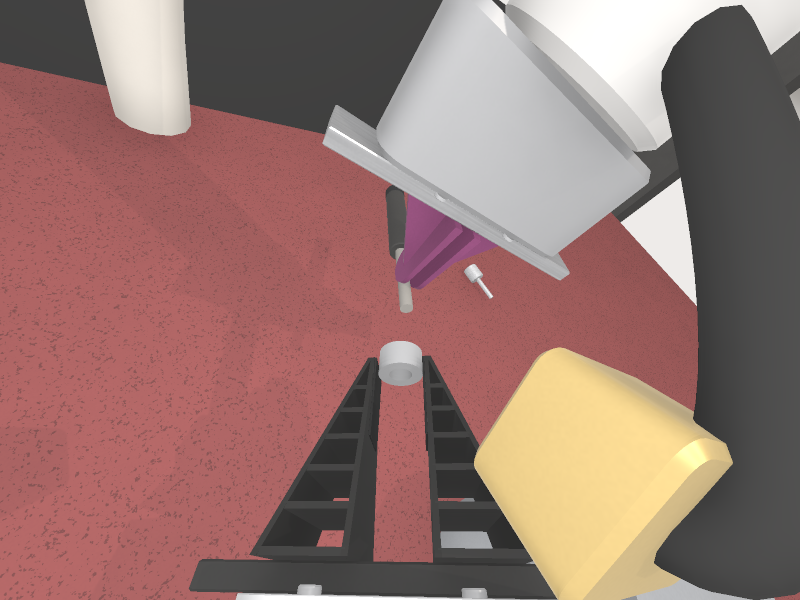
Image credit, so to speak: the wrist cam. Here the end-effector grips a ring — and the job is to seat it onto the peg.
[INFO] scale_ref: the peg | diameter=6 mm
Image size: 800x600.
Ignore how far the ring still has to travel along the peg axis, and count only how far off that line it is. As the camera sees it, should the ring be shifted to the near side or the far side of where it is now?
the near side
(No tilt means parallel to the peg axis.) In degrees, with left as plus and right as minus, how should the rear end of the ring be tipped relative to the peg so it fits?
-4.3°
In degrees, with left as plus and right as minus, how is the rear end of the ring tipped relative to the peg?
+4.3°
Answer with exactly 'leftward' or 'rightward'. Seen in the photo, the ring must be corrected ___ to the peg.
rightward
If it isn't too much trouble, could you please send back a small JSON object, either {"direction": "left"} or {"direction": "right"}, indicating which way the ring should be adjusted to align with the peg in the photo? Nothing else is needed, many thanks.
{"direction": "right"}
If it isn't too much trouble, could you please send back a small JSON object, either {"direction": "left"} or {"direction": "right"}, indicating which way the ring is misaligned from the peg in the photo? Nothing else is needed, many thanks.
{"direction": "left"}
